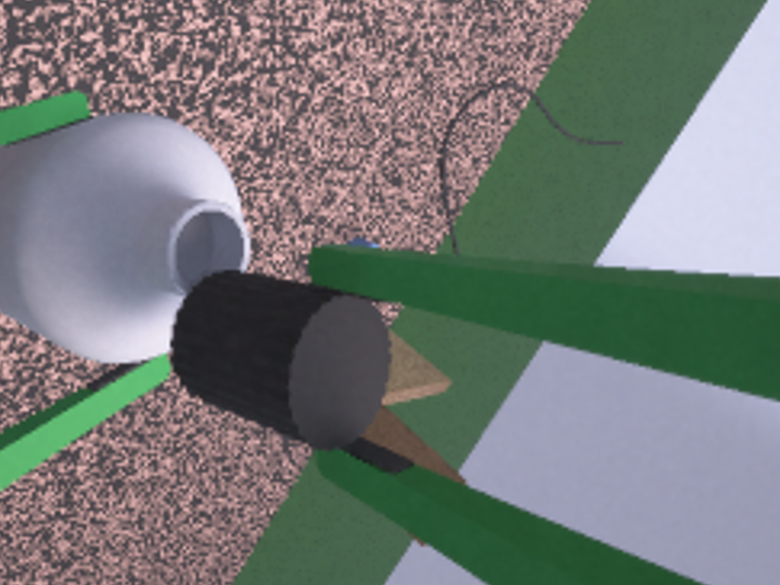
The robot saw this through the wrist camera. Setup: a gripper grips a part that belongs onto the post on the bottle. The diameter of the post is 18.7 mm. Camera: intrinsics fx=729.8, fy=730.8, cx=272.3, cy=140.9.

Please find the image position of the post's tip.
(210, 250)
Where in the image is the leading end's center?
(223, 334)
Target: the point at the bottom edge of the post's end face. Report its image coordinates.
(196, 300)
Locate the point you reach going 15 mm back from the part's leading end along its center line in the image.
(278, 351)
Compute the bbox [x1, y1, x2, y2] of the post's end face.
[166, 201, 251, 301]
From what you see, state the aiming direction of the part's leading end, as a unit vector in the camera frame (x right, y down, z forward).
[-0.68, 0.00, 0.73]
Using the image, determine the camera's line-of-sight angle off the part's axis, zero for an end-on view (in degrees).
41
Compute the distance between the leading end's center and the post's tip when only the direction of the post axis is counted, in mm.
1.9
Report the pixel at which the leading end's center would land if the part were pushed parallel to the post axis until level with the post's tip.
(217, 332)
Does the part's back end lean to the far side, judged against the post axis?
yes
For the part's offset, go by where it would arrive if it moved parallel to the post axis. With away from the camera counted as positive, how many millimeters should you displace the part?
-6.6 mm
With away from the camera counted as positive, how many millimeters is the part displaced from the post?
6.6 mm
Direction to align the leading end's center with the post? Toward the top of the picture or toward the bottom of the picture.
up
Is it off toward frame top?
No
